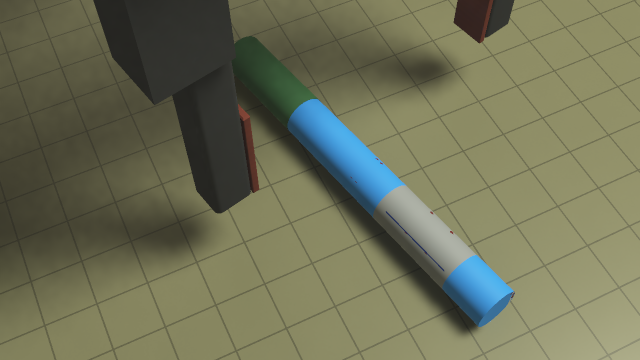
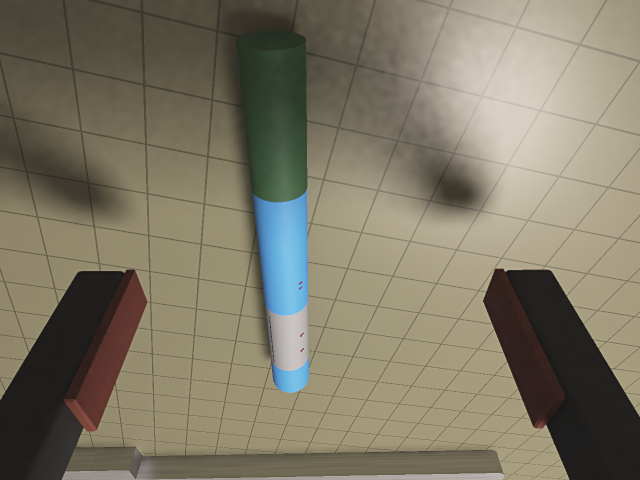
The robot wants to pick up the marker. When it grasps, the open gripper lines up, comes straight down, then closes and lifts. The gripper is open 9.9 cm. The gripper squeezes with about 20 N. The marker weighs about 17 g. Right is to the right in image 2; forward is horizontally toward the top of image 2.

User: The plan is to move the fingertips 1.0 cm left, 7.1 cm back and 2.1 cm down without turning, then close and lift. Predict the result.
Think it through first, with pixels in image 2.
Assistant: Open fingertips: (178, 364) and (406, 363)
Their height above the table: 0.7 cm
Way in: clear.
The fingers overlap it by 0.9 cm from their tips.
Width at the pads: 1.5 cm
Once gripped, the pads press on it head-on.
Weight: about 17 g
Center of mass: (284, 260), 6.2 cm horizontally from the middle of where it's gripped
The pads can hold that.
Answer: It's held firmly, and lifts cleanly.
